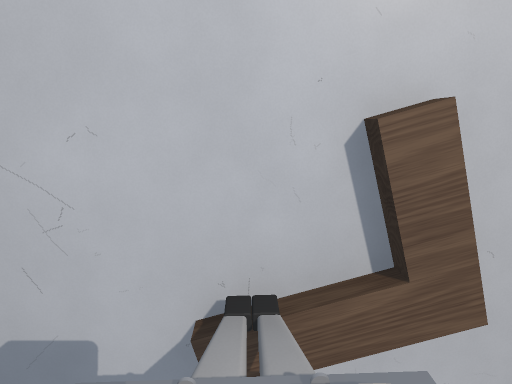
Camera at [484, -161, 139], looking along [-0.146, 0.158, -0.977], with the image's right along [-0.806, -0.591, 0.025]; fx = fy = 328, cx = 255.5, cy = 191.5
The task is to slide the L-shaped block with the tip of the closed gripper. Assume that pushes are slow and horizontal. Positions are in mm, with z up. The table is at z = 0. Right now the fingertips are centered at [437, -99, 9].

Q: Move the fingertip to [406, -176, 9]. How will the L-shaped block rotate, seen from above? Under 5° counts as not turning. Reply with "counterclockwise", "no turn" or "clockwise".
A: clockwise

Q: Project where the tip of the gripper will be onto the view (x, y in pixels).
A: [422, 205]
